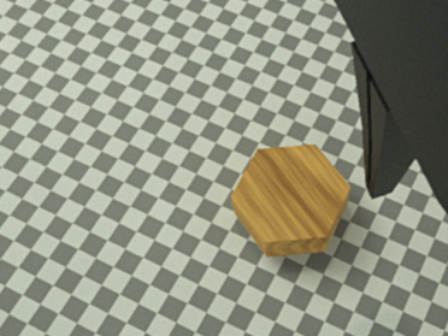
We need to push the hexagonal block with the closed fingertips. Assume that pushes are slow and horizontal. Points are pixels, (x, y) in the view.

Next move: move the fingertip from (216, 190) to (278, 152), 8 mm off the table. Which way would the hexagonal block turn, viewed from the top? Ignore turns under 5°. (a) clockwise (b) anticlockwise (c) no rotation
a
